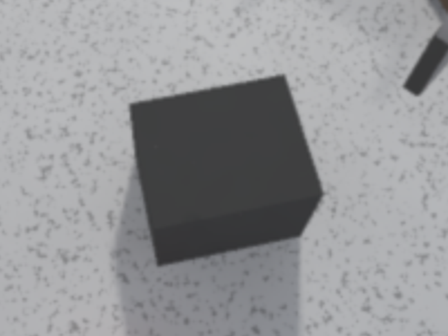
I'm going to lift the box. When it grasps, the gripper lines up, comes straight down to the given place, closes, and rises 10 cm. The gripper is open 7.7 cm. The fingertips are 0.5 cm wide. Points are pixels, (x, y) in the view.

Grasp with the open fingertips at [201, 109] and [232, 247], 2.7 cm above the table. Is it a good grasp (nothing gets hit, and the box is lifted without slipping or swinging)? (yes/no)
yes
